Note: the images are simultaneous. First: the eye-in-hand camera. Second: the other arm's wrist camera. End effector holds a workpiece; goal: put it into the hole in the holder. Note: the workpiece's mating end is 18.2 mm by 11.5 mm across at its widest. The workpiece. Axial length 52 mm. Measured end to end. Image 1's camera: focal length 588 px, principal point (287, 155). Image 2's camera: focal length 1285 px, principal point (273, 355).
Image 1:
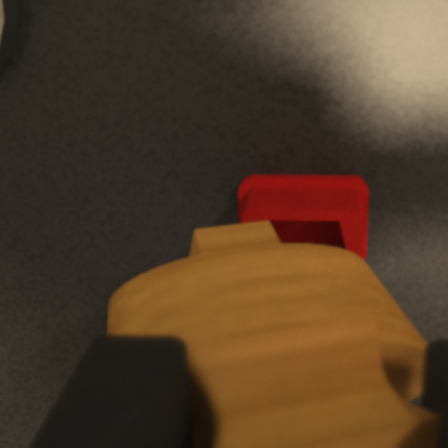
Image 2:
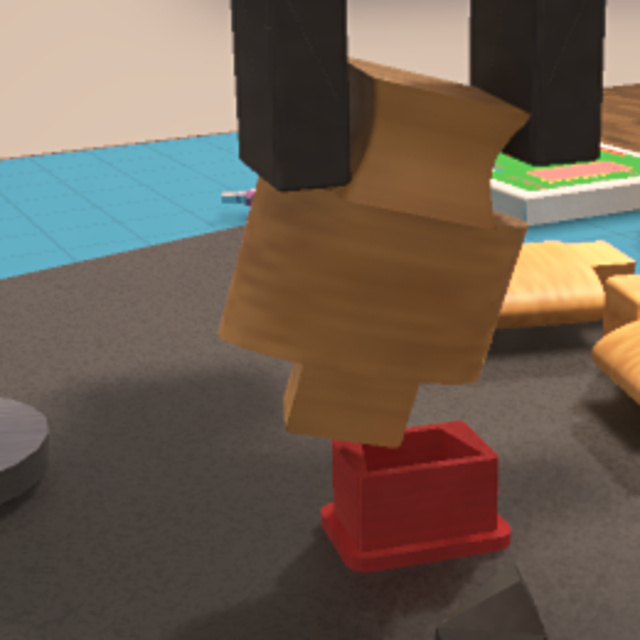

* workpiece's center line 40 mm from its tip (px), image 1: (293, 424)
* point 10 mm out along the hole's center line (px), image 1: (302, 277)
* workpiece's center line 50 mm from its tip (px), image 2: (427, 99)
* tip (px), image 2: (331, 424)

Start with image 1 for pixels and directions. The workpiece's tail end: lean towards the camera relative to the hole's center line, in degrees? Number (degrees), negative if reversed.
-1
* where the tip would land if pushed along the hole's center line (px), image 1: (235, 240)
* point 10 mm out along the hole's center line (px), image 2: (412, 386)
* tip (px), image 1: (232, 252)
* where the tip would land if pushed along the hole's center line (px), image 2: (332, 454)

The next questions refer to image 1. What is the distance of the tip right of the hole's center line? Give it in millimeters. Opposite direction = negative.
-12.4

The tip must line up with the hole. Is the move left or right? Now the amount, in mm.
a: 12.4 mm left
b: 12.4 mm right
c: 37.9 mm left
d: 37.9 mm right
b
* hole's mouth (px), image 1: (302, 250)

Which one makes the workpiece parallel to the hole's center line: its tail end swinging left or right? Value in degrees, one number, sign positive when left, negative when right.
17
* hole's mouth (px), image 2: (413, 447)
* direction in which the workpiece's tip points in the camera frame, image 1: [-0.26, -0.33, 0.91]
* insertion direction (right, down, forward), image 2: [0.04, 0.94, 0.34]
